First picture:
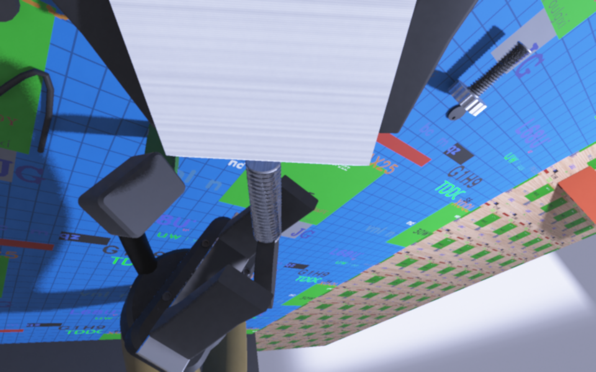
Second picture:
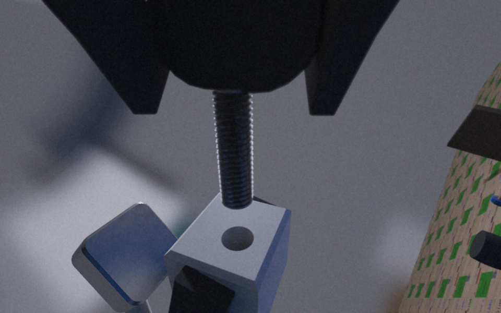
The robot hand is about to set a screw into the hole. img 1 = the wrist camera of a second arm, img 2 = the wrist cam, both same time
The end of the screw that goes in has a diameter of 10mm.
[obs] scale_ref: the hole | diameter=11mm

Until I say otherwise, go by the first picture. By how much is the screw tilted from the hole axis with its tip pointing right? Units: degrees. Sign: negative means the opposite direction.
0
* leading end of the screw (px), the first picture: [263, 160]
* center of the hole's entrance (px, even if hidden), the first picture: [259, 109]
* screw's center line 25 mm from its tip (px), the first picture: [266, 217]
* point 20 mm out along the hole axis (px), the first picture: [263, 171]
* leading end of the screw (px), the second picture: [237, 200]
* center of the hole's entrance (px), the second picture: [237, 237]
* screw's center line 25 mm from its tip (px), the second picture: [233, 122]
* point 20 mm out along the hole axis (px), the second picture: [235, 189]
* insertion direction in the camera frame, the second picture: [0.01, 0.88, 0.47]
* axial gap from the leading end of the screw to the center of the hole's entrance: 15.9 mm
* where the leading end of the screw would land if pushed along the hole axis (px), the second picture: [238, 238]
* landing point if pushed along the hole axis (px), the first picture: [259, 108]
